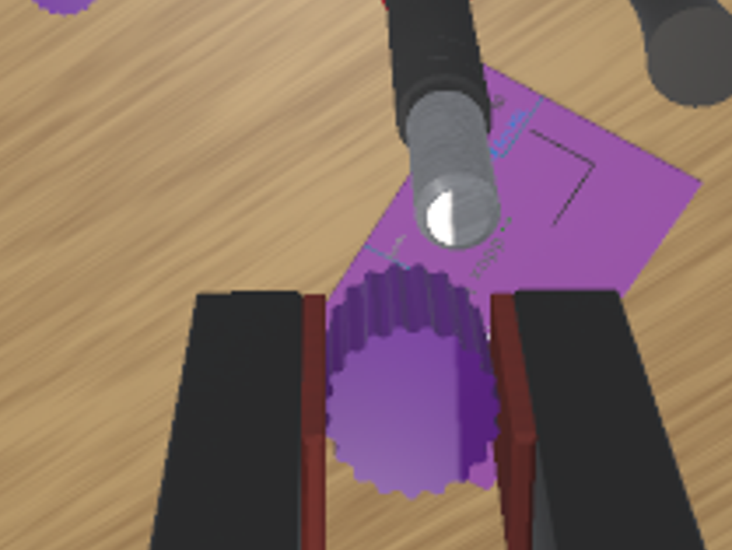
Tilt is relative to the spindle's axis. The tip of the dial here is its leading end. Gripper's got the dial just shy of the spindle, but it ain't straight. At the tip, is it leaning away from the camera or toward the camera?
Away
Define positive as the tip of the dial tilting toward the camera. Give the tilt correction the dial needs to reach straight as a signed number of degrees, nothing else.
10
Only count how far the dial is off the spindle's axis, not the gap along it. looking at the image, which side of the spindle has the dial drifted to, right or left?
left
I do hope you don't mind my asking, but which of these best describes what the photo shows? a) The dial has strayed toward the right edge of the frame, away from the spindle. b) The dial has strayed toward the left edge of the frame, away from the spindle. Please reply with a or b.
b
